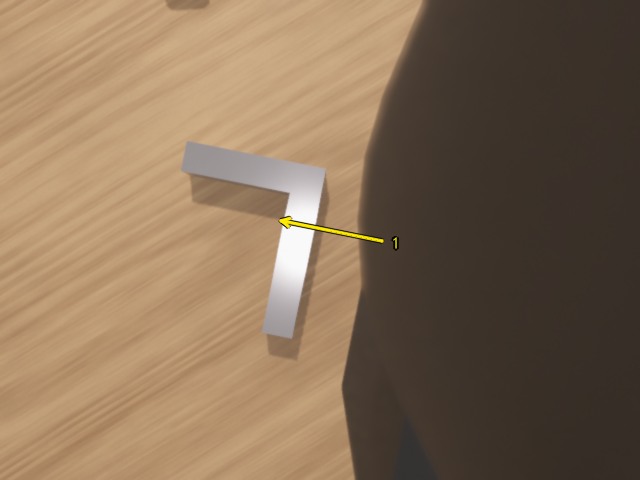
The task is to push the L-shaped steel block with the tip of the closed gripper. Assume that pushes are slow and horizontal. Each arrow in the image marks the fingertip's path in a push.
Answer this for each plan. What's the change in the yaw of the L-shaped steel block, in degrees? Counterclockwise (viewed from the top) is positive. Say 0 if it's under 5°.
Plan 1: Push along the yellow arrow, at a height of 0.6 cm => 0
